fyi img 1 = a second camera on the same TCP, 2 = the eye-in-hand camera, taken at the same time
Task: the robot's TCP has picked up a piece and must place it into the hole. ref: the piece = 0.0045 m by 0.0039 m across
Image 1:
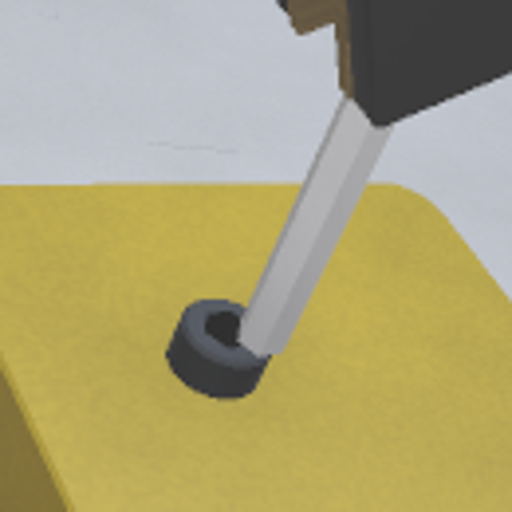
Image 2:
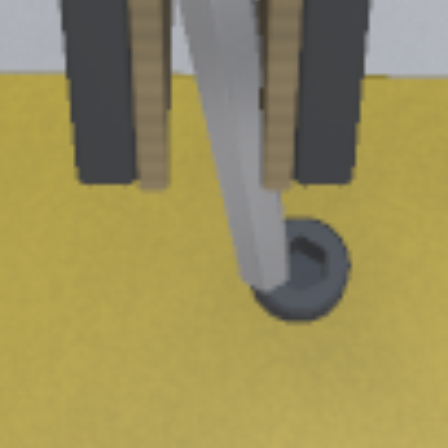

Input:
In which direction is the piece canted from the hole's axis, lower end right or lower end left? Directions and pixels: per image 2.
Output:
Right
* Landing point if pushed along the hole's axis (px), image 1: [253, 353]
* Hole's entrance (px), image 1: [229, 329]
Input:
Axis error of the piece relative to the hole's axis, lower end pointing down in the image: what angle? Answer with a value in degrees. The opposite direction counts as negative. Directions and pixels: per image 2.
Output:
5.6
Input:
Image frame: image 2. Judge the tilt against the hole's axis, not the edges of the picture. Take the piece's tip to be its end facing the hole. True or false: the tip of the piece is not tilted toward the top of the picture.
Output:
True
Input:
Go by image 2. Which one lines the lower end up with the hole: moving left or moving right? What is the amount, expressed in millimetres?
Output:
Right, 3 mm
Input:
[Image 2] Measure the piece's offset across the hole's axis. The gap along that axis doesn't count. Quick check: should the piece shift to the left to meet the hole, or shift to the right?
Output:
It should shift to the right.
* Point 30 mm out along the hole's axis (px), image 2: [326, 155]
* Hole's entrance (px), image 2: [300, 263]
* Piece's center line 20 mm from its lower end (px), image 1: [340, 170]
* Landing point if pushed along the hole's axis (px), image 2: [264, 273]
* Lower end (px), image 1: [260, 339]
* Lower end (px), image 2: [265, 268]
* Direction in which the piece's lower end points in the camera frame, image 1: [-0.38, 0.66, 0.65]
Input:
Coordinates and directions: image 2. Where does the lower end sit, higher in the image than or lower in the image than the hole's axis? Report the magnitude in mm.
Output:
Lower, 1 mm
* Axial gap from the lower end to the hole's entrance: 2 mm
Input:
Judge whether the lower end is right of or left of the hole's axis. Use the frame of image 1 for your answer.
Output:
Right
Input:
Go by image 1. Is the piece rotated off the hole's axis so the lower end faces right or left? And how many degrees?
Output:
Right, 0.5 deg
